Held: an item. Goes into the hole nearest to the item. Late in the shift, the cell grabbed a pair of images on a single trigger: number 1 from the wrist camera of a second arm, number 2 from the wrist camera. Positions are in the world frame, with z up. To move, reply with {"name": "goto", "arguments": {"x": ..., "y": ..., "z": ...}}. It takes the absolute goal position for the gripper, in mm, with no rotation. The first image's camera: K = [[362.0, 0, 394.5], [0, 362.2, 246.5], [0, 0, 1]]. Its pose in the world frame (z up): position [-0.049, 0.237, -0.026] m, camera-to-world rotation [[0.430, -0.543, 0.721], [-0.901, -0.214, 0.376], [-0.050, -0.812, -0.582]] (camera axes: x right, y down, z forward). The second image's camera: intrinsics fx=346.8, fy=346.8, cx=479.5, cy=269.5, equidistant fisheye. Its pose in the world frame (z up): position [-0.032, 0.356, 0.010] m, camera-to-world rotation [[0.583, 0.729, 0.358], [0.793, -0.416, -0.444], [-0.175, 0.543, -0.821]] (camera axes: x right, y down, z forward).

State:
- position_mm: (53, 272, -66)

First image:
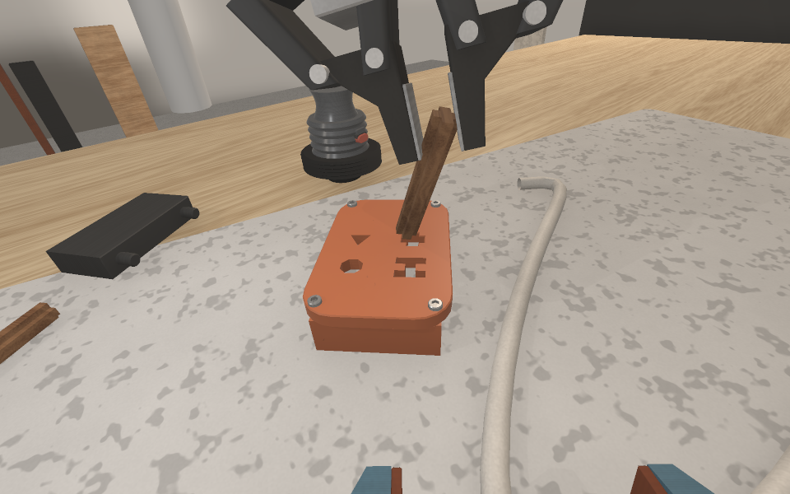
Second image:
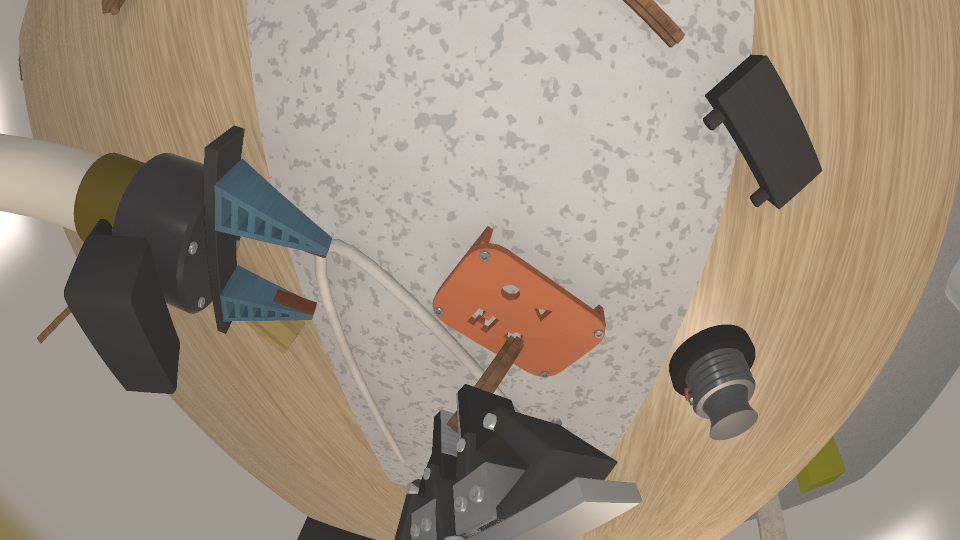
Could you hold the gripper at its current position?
{"name": "goto", "arguments": {"x": 53, "y": 272, "z": -66}}
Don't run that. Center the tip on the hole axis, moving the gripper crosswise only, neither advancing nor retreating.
{"name": "goto", "arguments": {"x": 54, "y": 270, "z": -66}}
